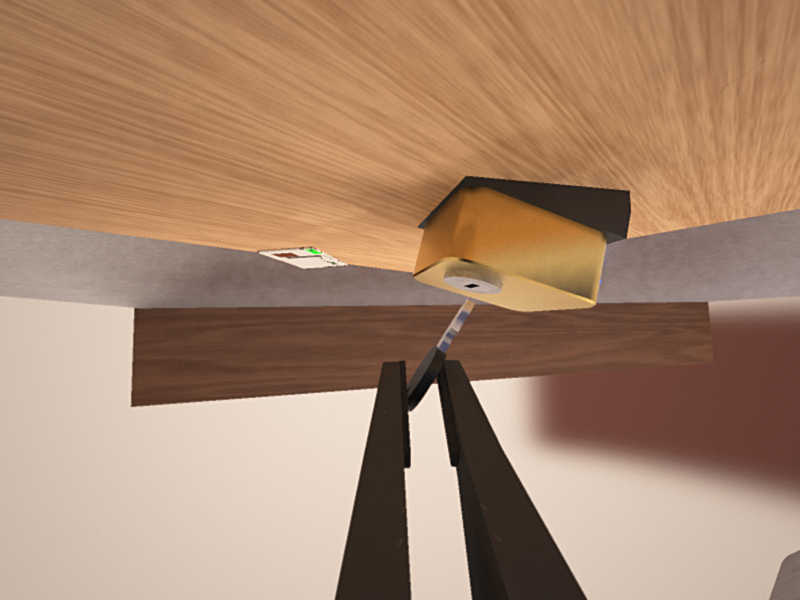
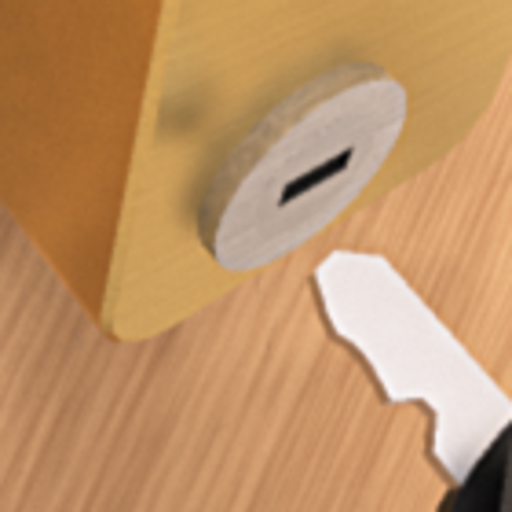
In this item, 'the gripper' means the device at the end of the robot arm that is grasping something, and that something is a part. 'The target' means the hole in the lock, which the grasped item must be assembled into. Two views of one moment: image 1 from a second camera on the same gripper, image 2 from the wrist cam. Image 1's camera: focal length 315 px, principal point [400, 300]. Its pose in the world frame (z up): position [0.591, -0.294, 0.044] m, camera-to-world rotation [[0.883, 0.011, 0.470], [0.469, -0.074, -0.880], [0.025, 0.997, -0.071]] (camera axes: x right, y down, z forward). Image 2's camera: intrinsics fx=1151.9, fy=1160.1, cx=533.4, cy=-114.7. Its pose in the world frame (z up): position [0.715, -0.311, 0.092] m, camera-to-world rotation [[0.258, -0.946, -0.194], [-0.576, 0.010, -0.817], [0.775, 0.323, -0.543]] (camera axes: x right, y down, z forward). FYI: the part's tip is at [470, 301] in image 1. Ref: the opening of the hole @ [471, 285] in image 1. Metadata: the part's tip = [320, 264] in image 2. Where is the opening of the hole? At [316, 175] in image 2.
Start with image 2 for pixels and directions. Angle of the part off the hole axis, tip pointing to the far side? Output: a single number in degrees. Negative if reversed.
-19
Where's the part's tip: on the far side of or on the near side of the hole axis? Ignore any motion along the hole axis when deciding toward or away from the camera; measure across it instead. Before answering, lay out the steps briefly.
Image 2: tip at [320, 264], hole at [316, 175]
Image 1: tip at [470, 301], hole at [471, 285]
Let g be the gap along the axis, d the offset away from image 2's camera, and s the offset to the right in image 2
s ≈ -4.6 mm
In image 2 it looks 5.4 mm out along the axis: 0.92 g + 0.39 d + 0.01 s = 5.4
In image 1 it looks 0.9 mm across the axis (right is positive): -0.98 d + 0.18 s = 0.9
Solving: g = 6.7 mm, d = -1.8 mm
Answer: Near side
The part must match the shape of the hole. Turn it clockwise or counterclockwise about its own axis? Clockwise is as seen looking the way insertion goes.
Clockwise
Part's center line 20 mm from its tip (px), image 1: [439, 350]
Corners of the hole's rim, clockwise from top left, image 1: [463, 285], [472, 283], [480, 285], [470, 288]
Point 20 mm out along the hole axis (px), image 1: [459, 339]
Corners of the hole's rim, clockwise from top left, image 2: [284, 184], [354, 144], [345, 168], [277, 208]
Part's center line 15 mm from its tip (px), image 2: [445, 406]
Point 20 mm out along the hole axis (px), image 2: [476, 344]
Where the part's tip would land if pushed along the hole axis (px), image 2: [270, 209]
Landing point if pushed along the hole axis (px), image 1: [475, 283]
